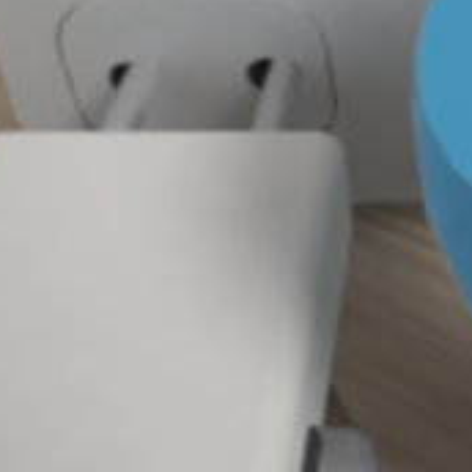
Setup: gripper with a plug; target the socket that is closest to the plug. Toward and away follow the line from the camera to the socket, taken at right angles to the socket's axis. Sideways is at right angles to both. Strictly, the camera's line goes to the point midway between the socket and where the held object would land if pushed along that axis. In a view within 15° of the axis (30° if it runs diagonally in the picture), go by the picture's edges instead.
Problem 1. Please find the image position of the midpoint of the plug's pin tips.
(217, 67)
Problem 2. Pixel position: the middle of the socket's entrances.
(199, 77)
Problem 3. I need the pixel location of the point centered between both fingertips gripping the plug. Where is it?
(87, 439)
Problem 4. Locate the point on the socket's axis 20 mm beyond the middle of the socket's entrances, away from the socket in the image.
(153, 197)
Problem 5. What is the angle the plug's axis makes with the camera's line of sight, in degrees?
45 degrees
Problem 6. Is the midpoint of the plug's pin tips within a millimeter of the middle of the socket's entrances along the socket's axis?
Yes
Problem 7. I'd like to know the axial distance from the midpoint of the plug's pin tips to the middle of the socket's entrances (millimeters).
0.2 mm
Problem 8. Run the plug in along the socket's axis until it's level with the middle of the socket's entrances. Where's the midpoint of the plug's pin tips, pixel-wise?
(217, 66)
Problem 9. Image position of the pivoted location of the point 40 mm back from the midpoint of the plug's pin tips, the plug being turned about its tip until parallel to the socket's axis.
(113, 353)
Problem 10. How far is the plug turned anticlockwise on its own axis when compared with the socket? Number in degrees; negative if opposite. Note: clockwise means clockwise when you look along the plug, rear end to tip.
-2
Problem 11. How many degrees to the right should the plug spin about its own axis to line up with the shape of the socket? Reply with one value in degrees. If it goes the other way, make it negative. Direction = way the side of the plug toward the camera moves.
-2
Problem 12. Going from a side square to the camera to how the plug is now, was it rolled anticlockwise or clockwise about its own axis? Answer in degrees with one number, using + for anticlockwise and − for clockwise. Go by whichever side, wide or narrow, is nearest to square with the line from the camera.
22
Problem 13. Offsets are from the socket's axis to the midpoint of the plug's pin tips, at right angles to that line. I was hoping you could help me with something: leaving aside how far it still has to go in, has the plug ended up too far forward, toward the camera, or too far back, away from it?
forward
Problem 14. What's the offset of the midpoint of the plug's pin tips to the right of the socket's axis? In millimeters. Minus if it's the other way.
1.8
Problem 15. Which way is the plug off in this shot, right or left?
It's off to the right.
